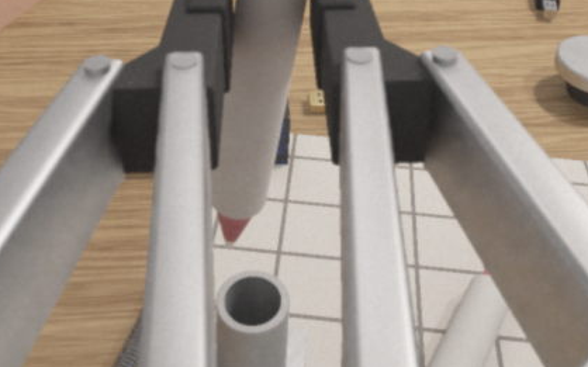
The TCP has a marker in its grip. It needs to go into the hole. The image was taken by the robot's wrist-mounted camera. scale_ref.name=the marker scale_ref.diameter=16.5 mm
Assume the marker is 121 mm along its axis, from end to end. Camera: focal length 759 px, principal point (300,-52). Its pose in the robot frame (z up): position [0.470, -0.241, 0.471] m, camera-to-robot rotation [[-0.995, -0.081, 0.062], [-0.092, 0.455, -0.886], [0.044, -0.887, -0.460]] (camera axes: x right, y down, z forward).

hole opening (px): (252,300)
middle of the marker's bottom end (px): (228,247)
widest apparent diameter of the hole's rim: 57 px
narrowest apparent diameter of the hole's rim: 50 px
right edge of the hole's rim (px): (281,299)
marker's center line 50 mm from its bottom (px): (248,130)
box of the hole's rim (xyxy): [224, 276, 281, 326]
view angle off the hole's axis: 38°
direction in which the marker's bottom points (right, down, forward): [-0.16, 0.83, 0.54]
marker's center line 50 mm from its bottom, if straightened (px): (228,116)
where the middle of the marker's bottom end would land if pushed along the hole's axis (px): (228,291)
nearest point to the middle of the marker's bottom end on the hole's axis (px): (253,256)
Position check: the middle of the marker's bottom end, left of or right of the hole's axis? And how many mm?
left, 7.4 mm
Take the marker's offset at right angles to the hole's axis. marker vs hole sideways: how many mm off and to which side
7.4 mm, left
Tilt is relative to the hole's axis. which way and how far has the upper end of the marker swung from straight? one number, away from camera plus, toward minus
-6°
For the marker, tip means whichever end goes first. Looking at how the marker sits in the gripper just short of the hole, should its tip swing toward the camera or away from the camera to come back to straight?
Its tip should swing 6° toward the camera.
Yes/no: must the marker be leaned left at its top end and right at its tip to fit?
yes
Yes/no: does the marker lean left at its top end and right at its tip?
no
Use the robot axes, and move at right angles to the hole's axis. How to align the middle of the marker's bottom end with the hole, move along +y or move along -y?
+y
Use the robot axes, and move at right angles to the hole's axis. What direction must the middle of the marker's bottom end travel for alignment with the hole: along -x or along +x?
-x
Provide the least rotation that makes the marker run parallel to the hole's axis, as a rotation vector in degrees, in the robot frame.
[5, 7, 0]
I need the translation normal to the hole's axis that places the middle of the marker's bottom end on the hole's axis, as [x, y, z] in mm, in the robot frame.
[-7.9, 2.2, 0.0]
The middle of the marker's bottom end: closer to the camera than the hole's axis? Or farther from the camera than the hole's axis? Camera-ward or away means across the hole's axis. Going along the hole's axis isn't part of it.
farther
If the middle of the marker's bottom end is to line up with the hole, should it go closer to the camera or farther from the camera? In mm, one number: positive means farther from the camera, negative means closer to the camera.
-3.4
